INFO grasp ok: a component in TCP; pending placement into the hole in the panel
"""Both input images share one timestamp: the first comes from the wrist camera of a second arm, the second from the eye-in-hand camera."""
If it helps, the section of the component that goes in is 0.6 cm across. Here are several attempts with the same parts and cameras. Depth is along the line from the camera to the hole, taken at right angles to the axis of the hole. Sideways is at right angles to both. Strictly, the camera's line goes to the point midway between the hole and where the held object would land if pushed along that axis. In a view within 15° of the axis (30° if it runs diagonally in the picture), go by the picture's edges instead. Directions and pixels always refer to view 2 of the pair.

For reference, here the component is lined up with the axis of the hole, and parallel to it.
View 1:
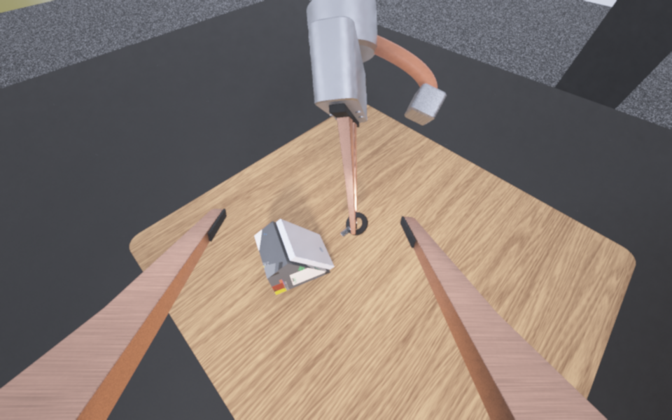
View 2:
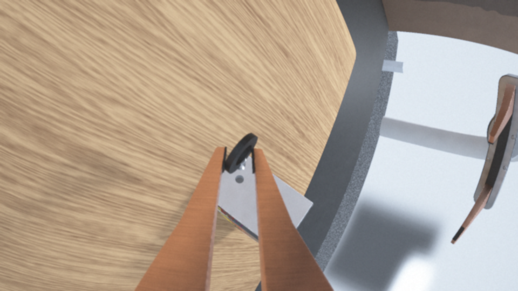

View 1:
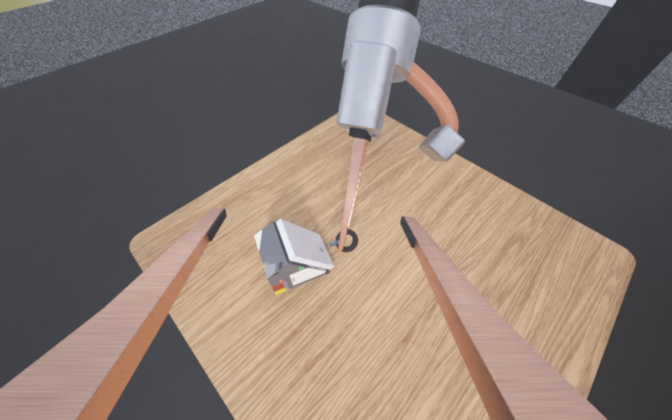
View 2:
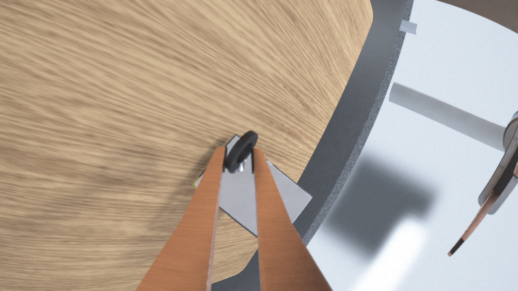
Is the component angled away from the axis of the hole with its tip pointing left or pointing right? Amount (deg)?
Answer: left, 4 degrees

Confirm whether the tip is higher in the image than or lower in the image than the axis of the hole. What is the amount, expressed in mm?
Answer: lower, 0.3 mm
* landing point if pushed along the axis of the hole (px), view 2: [238, 169]
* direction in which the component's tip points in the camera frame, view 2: [-0.14, 0.54, 0.83]
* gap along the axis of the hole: 12.2 mm

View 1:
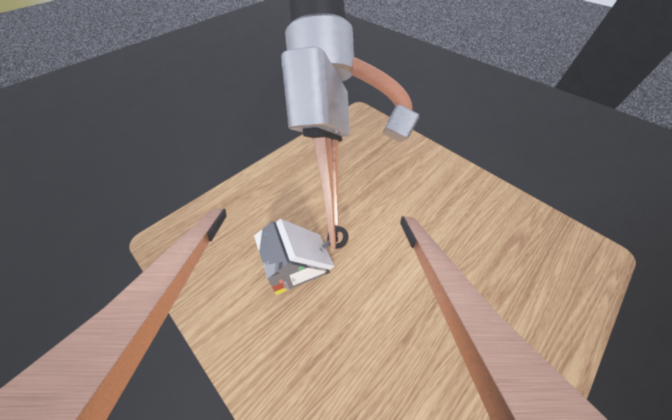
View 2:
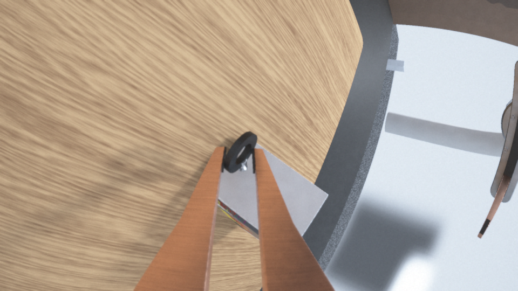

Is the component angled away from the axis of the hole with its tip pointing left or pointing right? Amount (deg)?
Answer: right, 4 degrees

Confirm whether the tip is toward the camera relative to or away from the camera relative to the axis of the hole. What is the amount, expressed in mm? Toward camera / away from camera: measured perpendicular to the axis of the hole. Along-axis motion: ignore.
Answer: toward, 1.2 mm
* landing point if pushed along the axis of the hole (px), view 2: [242, 168]
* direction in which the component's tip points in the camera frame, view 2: [-0.01, 0.48, 0.88]
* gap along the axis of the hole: 3.1 mm

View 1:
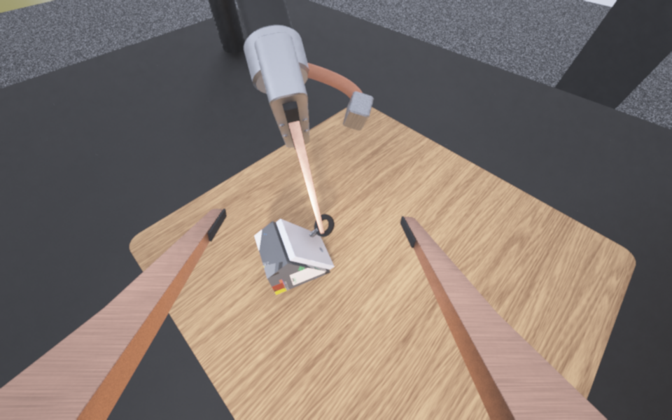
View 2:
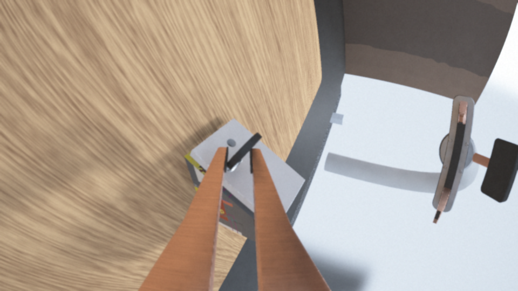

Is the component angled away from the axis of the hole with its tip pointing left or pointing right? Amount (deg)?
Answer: left, 4 degrees

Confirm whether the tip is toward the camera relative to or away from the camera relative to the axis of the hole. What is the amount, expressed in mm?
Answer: toward, 17.5 mm
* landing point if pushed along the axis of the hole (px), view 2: [229, 167]
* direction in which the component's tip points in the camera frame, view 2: [-0.49, 0.52, 0.70]
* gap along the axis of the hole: 0.4 mm
